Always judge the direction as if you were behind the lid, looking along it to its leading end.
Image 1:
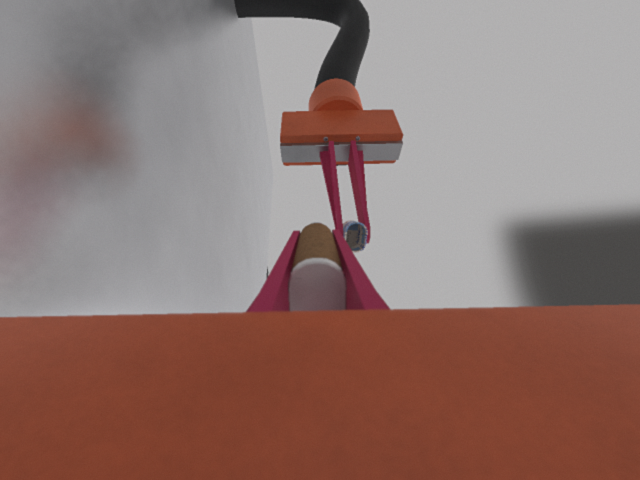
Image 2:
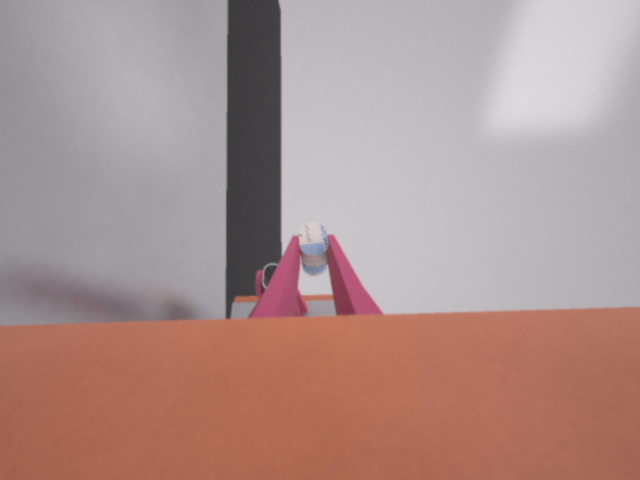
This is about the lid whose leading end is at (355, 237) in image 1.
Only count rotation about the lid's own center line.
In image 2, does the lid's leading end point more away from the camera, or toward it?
away

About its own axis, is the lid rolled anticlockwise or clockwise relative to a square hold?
anticlockwise

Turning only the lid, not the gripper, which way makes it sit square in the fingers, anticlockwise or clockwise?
clockwise
